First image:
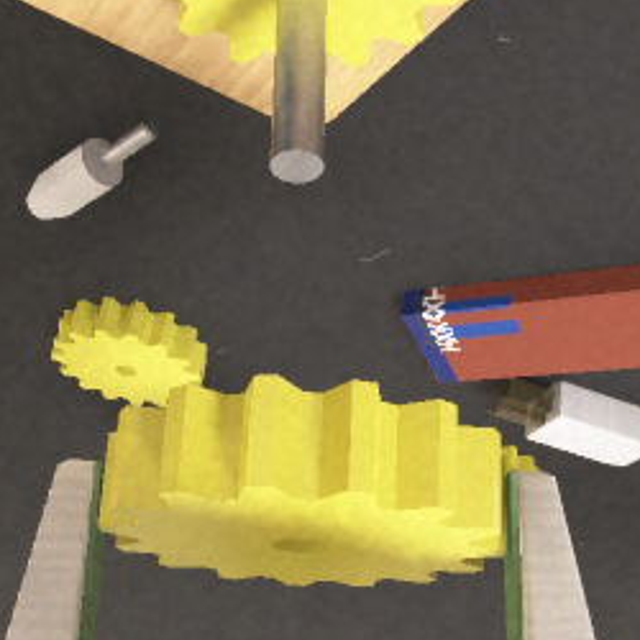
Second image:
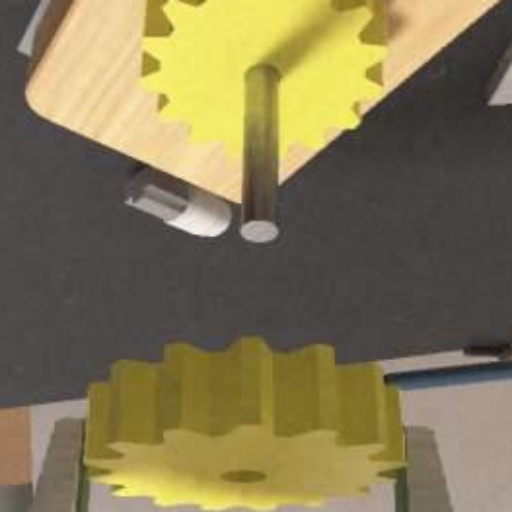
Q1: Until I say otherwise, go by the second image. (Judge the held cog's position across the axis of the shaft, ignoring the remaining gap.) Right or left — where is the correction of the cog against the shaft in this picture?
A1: Right
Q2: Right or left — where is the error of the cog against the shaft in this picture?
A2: Left
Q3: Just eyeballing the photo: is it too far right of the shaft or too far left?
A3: It's too far left.
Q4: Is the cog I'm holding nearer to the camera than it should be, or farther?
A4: It's nearer than it should be.
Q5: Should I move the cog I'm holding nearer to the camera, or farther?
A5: I should move it farther.
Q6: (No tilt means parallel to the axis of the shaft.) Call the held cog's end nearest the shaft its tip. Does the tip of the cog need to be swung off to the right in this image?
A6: Yes.
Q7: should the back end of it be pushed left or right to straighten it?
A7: left
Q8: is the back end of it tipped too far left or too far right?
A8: right
